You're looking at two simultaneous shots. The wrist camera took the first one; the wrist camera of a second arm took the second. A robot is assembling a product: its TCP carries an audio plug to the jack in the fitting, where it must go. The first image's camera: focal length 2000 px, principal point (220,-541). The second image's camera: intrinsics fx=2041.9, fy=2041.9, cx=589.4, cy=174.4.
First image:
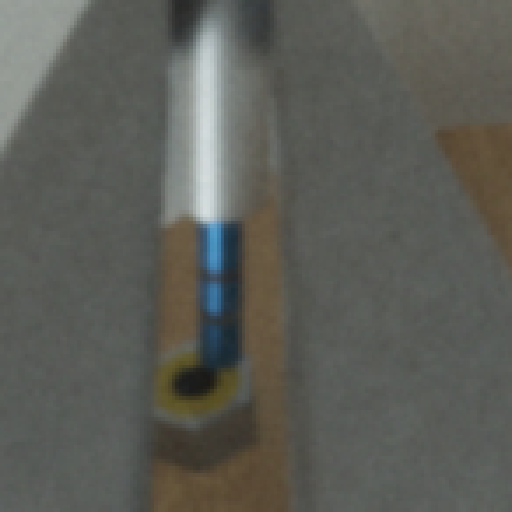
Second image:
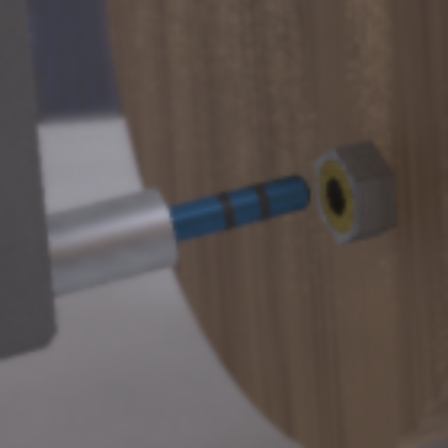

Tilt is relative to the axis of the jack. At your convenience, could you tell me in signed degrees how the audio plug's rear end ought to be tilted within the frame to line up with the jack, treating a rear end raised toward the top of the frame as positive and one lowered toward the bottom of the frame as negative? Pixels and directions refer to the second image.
+2°

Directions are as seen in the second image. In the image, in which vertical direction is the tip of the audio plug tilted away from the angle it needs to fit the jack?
Up

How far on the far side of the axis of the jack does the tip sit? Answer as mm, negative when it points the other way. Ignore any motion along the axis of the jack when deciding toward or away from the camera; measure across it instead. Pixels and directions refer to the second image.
2

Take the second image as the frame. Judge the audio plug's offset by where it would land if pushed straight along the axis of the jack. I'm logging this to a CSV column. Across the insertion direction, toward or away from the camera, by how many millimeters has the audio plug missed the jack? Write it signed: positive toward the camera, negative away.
-2

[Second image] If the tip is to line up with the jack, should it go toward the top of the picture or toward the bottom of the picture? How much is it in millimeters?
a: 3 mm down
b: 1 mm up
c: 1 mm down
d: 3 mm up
c

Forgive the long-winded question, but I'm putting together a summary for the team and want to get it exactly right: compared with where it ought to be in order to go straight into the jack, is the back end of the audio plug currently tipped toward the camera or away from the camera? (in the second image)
Away

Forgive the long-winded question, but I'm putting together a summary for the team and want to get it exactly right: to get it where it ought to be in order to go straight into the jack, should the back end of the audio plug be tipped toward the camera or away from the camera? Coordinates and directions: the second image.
Toward

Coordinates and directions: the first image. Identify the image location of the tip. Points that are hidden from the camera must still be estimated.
(220,362)

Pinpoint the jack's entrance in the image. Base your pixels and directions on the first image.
(195,382)

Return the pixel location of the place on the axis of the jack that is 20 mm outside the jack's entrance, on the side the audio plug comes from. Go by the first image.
(162,157)

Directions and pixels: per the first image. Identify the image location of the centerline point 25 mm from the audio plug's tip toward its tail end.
(220,56)

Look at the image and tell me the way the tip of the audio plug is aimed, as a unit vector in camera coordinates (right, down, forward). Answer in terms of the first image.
[0.00, 0.98, 0.18]

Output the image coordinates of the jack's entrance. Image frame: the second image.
(336,196)

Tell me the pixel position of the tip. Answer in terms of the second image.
(306,190)

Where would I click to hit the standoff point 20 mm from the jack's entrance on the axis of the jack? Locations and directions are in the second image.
(136,239)

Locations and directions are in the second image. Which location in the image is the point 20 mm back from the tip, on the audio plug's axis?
(99,243)

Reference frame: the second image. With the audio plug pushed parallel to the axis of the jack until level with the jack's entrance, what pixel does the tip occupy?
(324,186)

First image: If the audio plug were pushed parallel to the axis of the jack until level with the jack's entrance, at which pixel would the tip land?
(224,384)

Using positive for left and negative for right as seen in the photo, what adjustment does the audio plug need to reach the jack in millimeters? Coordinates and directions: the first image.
+2 mm

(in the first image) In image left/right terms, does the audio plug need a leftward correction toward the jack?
Yes
